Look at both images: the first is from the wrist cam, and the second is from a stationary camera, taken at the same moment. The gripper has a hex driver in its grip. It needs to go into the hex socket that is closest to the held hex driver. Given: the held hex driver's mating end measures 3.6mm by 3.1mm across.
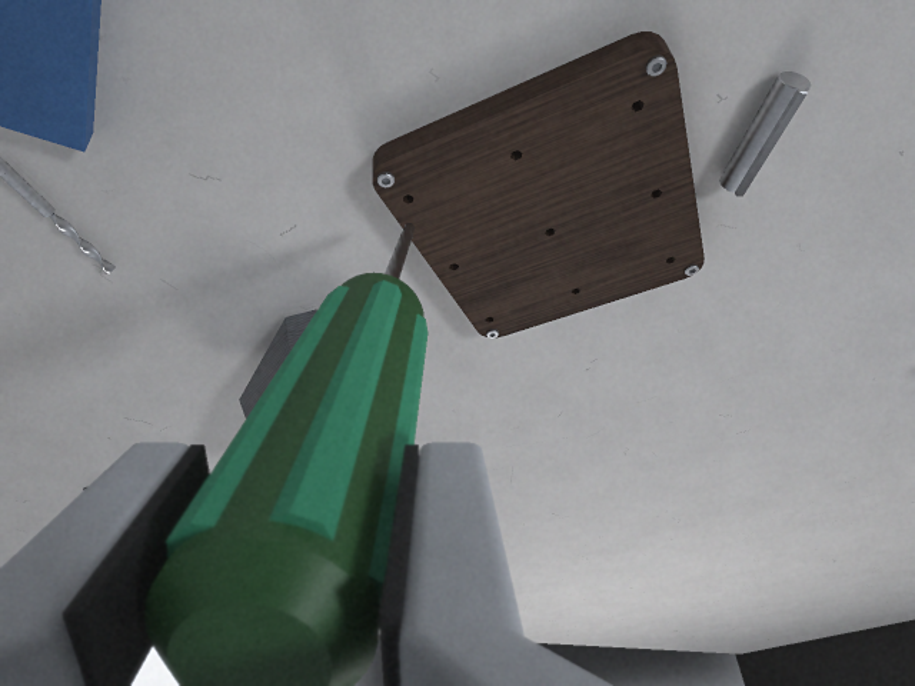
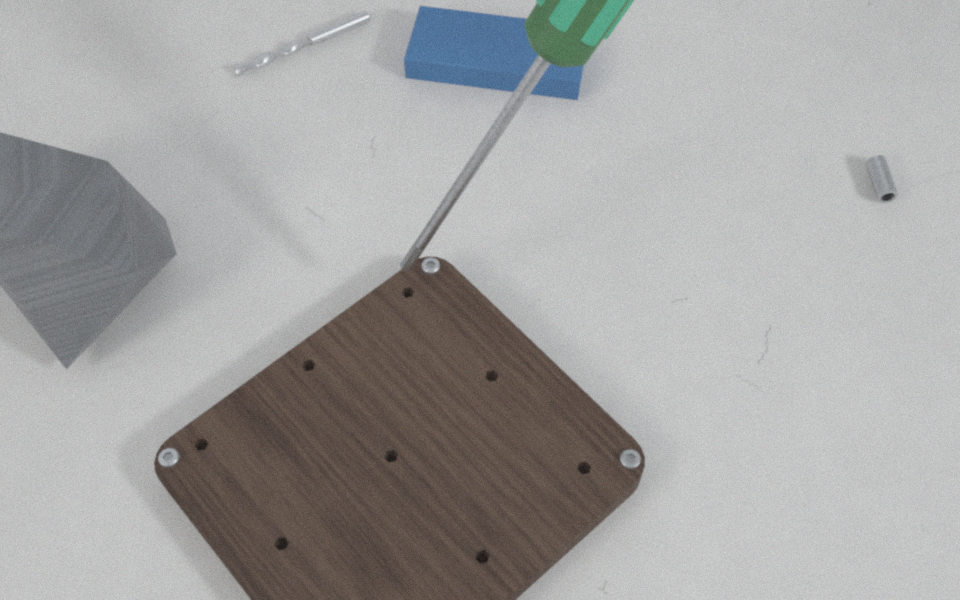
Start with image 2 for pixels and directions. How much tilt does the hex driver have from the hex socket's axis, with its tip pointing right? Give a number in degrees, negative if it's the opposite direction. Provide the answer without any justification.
-31.1

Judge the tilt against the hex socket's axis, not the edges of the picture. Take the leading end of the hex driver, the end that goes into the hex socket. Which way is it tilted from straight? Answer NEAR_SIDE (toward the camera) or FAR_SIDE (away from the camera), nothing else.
NEAR_SIDE

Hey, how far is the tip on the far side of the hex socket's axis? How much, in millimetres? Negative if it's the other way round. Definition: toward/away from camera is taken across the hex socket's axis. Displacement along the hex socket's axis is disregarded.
0.1
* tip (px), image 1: [409, 228]
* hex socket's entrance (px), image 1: [408, 199]
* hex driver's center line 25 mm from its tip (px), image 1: [402, 246]
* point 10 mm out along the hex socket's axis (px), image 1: [409, 220]
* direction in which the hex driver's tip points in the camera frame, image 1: [0.00, -0.38, 0.93]
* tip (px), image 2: [404, 267]
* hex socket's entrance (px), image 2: [408, 292]
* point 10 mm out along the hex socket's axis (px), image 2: [405, 274]
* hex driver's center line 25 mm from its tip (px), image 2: [444, 208]
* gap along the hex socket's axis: 13.4 mm
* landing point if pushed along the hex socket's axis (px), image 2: [407, 292]
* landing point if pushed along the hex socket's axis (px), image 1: [408, 199]
